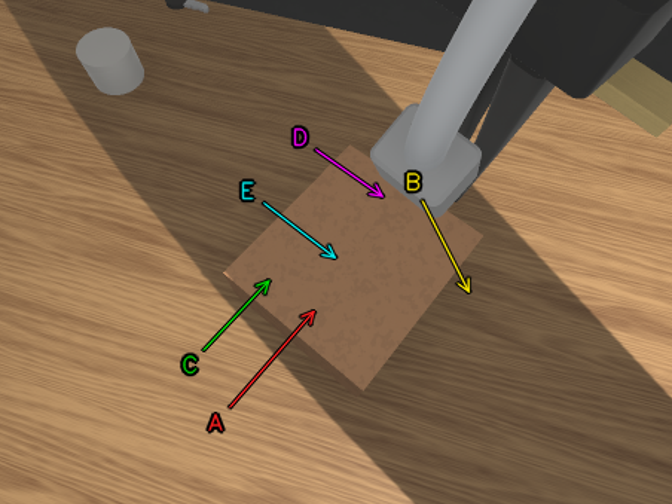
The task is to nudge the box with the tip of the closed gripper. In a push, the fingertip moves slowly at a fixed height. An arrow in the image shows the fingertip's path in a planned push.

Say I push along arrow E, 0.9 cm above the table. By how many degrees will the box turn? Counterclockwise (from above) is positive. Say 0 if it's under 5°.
0
